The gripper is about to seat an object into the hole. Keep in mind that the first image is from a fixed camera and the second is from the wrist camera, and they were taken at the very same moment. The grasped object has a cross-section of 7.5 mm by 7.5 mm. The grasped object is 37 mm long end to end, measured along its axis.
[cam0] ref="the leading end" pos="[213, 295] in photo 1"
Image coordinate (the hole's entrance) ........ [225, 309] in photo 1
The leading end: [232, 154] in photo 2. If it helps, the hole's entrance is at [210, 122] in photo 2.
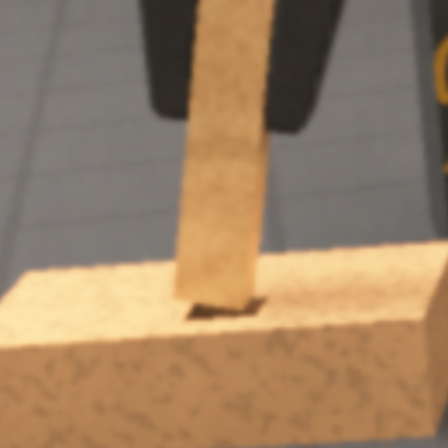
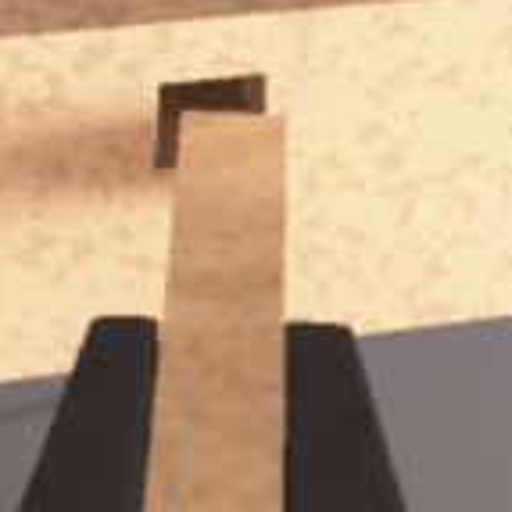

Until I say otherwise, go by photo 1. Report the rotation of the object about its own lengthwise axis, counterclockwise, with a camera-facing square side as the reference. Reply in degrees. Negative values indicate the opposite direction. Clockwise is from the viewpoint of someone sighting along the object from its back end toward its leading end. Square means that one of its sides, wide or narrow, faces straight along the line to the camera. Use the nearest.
-9
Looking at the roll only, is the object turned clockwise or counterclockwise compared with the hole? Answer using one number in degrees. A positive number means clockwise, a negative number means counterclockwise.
0
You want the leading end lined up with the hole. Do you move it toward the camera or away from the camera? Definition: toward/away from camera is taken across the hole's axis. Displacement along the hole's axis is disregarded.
toward
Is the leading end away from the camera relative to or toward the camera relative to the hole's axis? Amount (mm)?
away, 2.5 mm
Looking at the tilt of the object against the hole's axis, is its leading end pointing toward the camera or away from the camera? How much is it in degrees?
away, 3°
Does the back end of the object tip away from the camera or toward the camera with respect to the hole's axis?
toward
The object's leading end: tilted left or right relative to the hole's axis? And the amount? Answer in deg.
left, 12°
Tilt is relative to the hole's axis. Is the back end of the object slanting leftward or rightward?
It slants rightward.
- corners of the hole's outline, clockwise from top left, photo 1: [195, 302], [267, 297], [255, 316], [182, 321]
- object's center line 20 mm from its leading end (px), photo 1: [231, 108]
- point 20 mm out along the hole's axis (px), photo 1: [201, 119]
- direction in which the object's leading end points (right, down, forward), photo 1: [-0.11, 0.90, 0.42]
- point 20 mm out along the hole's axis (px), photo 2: [266, 332]
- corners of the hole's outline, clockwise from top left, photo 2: [157, 85], [265, 74], [261, 159], [156, 170]
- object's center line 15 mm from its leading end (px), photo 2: [224, 308]
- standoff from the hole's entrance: 1.0 mm
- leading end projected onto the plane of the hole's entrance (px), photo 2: [230, 145]
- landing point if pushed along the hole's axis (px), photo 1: [215, 304]
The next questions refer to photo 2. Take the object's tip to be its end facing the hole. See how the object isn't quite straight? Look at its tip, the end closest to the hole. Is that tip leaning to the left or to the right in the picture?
Right
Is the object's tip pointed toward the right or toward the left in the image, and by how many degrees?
Toward the right, 12°
